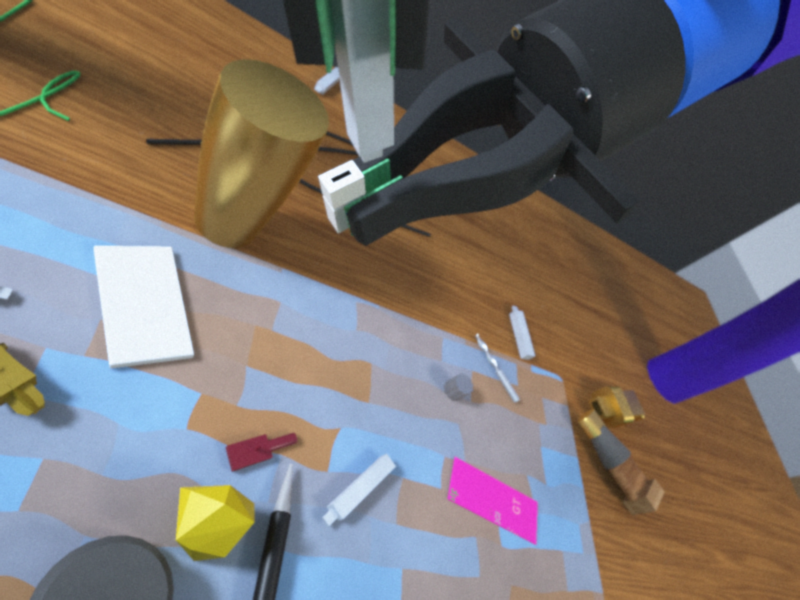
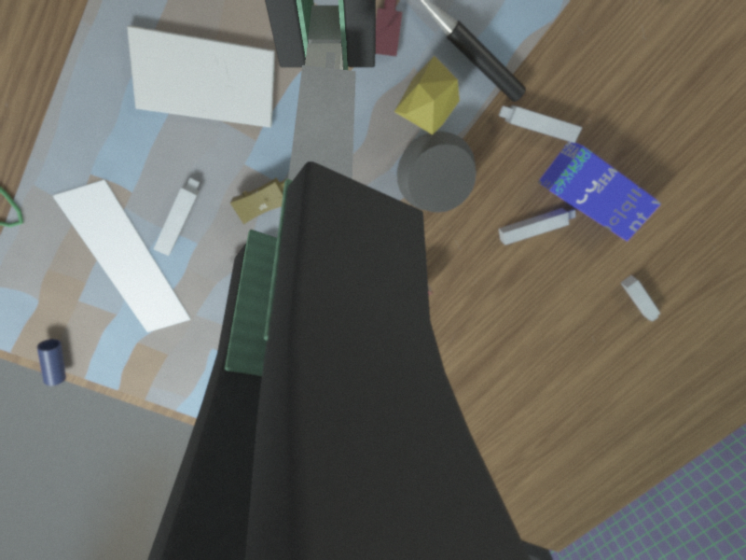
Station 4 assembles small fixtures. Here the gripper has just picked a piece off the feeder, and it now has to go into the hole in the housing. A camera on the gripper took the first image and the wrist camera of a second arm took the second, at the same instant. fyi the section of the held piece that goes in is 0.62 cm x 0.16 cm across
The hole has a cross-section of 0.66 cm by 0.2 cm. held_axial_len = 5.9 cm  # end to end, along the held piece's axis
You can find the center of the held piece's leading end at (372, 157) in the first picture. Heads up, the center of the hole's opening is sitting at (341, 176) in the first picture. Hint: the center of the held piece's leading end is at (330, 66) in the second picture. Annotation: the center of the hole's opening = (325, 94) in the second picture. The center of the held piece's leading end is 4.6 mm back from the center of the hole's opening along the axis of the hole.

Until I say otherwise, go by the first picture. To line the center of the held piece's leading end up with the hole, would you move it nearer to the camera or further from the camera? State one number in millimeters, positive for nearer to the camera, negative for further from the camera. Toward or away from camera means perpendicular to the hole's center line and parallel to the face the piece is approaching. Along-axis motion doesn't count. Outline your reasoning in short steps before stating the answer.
The first picture: leading end at (372, 157), hole at (341, 176)
The second picture: leading end at (330, 66), hole at (325, 94)
Let g be the gap along the axis, d the offset away from the first picture's camera, and s the offset to the right in the first picture
s ≈ 9.9 mm
In the first picture it looks 4.1 mm out along the axis: 0.63 g + 0.77 d - 0.04 s = 4.1
In the second picture it looks -5.0 mm out along the axis: 0.63 g - 0.2 d - 0.75 s = -5.0
Solving: g = 4.5 mm, d = 2.1 mm
So: 2.1
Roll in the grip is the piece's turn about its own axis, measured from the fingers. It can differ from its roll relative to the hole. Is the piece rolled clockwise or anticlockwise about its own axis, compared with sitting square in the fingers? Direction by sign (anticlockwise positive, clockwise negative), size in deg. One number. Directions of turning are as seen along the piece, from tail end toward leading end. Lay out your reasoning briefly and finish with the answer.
Across its leading end, its midline runs from (362, 161) to (381, 154)
Square in the fingers, that would run from (361, 157) to (382, 157)
So it's rolled about 27° anticlockwise
So: 27
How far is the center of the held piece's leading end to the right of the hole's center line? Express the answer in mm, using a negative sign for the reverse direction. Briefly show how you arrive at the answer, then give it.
Leading end at (372, 157), hole at (341, 176)
Gap along the axis ≈ 4.6 mm
Pushed straight in, it lands at (372, 167)
Its miss has a component of 32.3 px to the right
Scale that way ≈ 3.26 px/mm
Offset = 32.3 / 3.26 = 9.9 mm
So: 9.9
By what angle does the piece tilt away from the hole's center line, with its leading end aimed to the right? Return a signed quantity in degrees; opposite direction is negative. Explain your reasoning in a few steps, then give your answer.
Leading end at (372, 157)
30 mm back along its center line: (365, 71)
If it were straight, that would be at (366, 71)
The difference has a component of 1.3 px to the left
At about 4.18 px/mm, that's 1.3 / 4.18 = 0.3 mm
Its tail end leans asin(0.3 / 30) = 1° that way, so its leading end points to the right
So: 1
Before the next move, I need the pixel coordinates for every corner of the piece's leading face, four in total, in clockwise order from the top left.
(361, 159), (380, 152), (382, 156), (363, 163)
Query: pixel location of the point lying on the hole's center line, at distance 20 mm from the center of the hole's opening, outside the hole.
(333, 127)
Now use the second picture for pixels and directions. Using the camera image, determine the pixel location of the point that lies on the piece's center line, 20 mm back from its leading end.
(324, 143)
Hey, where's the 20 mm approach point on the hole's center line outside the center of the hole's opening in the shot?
(319, 163)
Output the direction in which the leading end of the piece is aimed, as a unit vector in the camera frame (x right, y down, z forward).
[0.00, -0.89, 0.46]
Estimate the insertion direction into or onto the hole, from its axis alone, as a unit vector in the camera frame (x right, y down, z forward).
[0.00, -0.88, 0.47]
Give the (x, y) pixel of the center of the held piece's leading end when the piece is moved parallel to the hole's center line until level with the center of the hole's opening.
(331, 51)
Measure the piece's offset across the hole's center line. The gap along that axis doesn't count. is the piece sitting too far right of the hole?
yes
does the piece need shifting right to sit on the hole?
no
